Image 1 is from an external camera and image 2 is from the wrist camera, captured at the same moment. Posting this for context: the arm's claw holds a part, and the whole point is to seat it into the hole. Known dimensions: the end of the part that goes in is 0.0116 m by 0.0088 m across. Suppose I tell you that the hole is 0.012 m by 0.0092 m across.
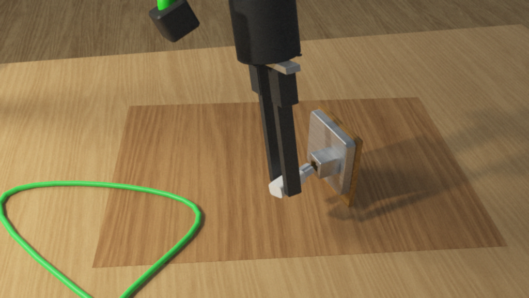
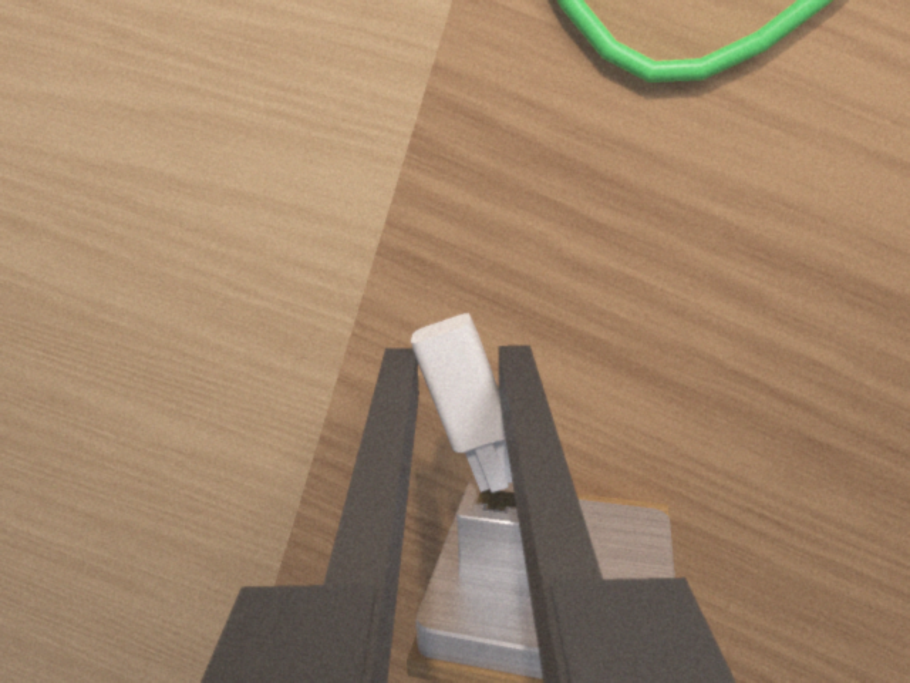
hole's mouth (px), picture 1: x=314, y=166
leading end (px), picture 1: x=309, y=168
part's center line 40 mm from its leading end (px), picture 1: x=281, y=186
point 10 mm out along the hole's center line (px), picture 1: x=305, y=168
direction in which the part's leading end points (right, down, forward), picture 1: [0.71, -0.42, 0.57]
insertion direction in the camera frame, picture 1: [0.90, -0.25, 0.36]
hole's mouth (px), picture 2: x=499, y=498
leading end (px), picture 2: x=499, y=480
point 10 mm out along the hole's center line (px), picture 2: x=498, y=469
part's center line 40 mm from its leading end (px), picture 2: x=452, y=357
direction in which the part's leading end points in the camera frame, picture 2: [0.34, 0.89, 0.30]
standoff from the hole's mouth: 5.7 mm
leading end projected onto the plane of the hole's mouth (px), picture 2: x=499, y=496
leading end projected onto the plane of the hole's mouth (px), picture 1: x=314, y=166
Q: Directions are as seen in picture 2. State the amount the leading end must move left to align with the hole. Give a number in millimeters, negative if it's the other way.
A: 0.2
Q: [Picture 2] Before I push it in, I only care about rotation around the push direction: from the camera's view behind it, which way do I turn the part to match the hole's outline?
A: Clockwise
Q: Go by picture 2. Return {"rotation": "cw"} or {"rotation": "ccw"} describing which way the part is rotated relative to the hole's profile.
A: {"rotation": "ccw"}
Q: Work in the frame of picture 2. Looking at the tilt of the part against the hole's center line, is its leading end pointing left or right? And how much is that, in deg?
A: right, 18°
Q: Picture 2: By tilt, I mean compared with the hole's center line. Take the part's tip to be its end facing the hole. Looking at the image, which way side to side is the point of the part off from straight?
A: Right
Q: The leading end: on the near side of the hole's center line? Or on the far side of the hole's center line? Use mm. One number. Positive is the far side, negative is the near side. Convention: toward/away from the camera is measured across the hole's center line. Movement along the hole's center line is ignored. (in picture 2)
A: 0.9
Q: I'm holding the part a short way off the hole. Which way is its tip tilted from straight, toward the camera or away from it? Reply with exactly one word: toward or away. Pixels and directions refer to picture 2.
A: toward
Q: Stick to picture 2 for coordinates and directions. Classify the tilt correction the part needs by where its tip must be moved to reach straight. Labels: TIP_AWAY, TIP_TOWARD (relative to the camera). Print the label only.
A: TIP_AWAY
